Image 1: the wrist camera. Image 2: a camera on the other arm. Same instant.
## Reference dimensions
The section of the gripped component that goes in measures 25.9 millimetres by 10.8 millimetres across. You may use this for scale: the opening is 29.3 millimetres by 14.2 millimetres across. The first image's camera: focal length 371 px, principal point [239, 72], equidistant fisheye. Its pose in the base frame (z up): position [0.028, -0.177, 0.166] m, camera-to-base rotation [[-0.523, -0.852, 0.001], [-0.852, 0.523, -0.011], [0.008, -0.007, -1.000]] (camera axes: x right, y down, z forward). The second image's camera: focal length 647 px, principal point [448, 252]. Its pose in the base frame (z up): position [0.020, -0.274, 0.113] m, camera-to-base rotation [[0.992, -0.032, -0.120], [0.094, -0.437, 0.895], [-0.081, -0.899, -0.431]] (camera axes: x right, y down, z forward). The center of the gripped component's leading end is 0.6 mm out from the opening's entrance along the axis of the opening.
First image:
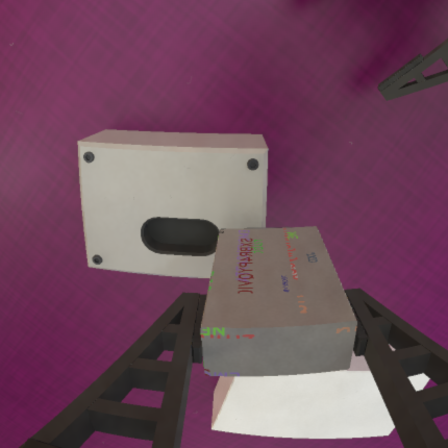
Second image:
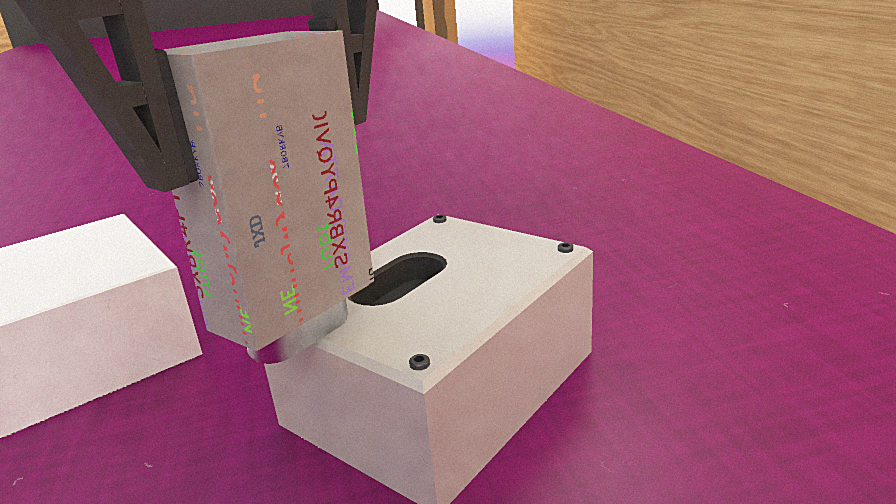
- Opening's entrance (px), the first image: [180, 237]
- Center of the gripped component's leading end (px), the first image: [267, 239]
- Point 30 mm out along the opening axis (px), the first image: [166, 276]
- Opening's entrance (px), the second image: [398, 276]
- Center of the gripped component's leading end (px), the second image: [300, 335]
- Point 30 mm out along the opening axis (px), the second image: [384, 167]
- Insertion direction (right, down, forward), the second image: [0.08, 0.90, 0.43]
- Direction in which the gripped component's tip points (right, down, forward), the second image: [0.07, 0.91, 0.40]
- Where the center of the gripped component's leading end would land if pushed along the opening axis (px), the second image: [301, 337]
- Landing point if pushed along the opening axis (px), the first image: [267, 238]
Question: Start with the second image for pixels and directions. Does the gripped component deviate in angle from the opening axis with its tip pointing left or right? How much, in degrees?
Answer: 1° left
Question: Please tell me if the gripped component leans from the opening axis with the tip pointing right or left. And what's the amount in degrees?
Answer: 1° left
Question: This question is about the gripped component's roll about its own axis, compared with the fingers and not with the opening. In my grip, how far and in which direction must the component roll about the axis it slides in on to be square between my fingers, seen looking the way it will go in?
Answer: 2° clockwise
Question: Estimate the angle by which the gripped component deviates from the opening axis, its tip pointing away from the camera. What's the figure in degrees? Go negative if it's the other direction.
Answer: -2
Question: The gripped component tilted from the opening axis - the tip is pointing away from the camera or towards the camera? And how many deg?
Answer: 2° towards
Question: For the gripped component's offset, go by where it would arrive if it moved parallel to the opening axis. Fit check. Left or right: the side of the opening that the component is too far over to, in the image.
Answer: Left
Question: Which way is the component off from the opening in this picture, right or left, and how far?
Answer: Left, 25.3 mm
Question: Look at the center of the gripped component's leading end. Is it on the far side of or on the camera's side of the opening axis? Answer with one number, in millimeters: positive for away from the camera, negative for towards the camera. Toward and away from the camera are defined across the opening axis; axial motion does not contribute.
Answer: -21.5
